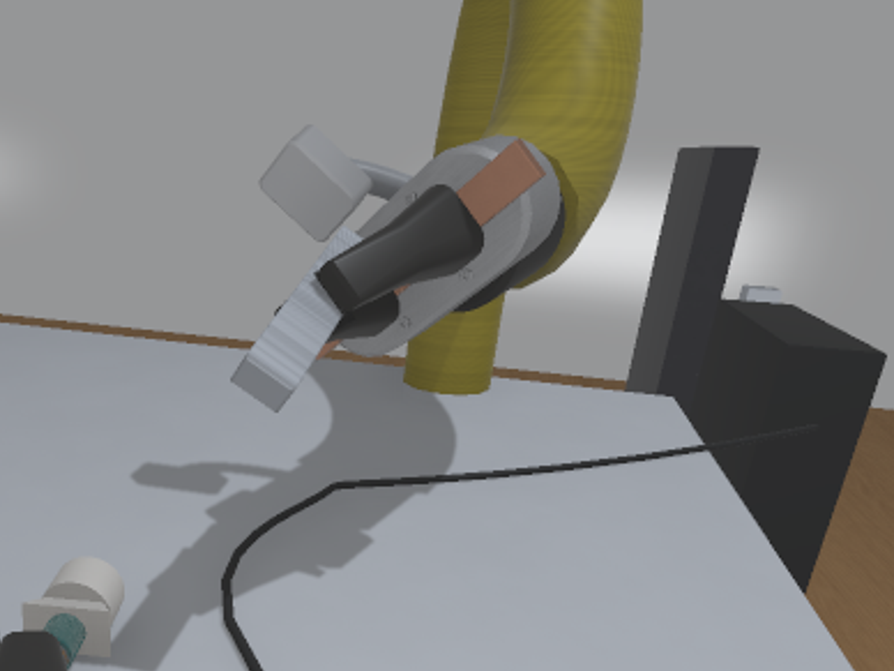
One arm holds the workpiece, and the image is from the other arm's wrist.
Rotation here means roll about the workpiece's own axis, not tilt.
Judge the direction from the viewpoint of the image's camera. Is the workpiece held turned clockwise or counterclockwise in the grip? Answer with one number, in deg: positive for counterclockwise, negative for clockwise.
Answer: +11

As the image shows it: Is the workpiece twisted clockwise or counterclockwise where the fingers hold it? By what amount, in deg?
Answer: Counterclockwise, 11°

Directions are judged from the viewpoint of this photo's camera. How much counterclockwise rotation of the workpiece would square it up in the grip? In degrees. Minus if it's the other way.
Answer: -11
